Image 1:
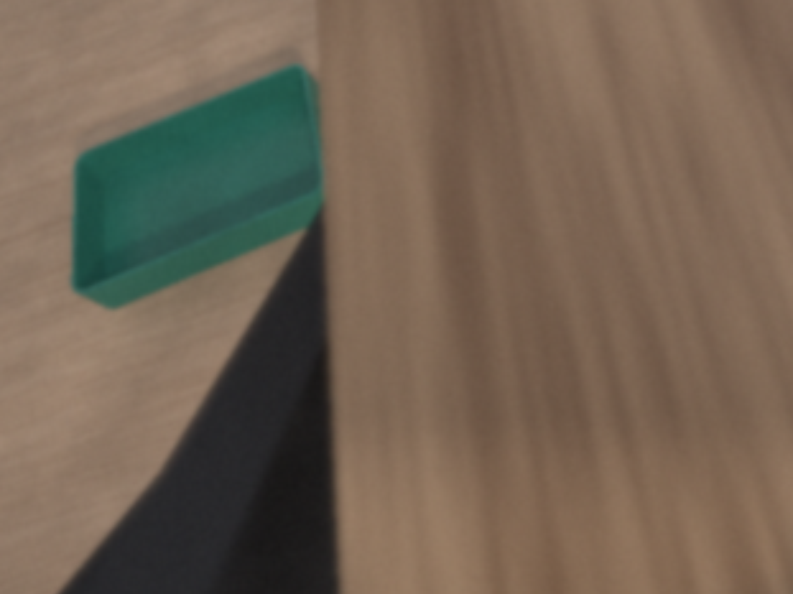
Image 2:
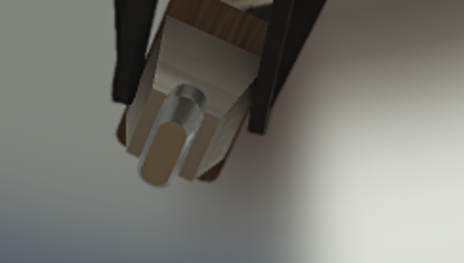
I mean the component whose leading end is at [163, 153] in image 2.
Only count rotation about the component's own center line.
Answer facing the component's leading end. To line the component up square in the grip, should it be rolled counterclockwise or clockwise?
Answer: Counterclockwise
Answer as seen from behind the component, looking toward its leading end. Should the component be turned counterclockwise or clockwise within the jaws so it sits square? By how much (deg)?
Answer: Clockwise, 14°
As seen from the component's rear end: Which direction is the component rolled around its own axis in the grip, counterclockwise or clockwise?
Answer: Counterclockwise
